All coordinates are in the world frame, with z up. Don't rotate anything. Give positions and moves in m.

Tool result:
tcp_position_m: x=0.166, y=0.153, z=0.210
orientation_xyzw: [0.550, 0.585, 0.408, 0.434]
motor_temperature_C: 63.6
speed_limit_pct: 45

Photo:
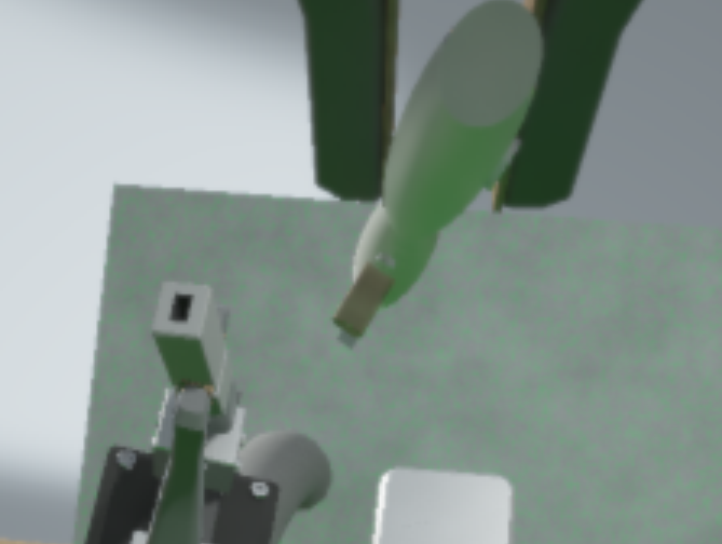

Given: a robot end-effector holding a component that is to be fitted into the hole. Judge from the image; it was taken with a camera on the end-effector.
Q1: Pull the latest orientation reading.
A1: [0.550, 0.585, 0.408, 0.434]
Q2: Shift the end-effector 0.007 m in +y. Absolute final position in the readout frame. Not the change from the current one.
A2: x=0.166, y=0.160, z=0.210
